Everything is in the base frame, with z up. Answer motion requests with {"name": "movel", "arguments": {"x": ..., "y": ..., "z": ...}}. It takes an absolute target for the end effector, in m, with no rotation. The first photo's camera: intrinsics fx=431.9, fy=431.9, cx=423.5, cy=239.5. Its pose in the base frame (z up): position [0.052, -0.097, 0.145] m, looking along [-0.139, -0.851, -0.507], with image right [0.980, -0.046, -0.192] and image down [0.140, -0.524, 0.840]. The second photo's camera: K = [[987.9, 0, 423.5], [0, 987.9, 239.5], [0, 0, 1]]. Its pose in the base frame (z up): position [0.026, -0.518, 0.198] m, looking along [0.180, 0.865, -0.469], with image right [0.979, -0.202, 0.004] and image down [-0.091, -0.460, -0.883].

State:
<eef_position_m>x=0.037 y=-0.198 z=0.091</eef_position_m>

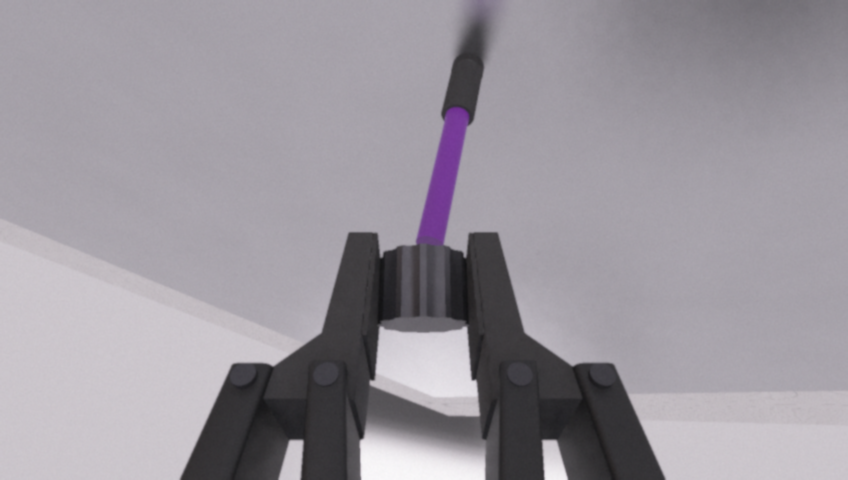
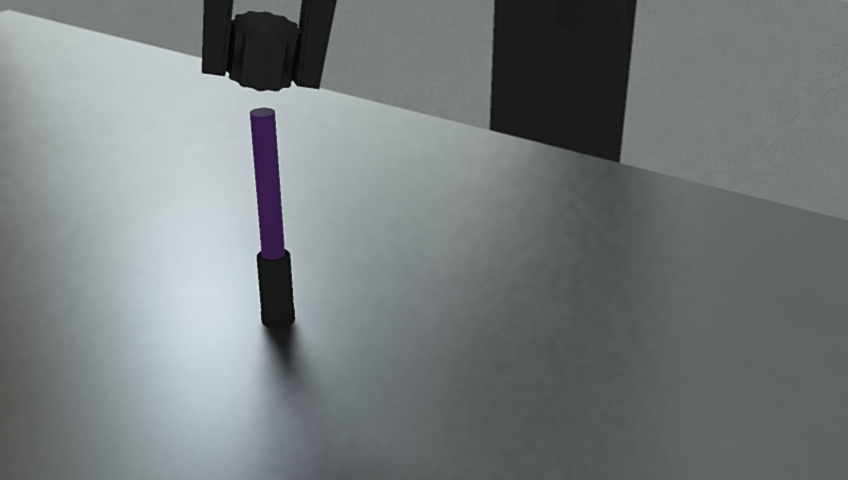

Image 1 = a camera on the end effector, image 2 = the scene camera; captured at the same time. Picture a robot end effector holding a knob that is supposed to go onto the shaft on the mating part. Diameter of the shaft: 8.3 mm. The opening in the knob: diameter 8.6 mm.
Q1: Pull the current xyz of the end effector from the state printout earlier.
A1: x=0.037 y=-0.198 z=0.091

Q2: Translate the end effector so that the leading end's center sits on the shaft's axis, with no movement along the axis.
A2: {"name": "movel", "arguments": {"x": 0.037, "y": -0.207, "z": 0.091}}
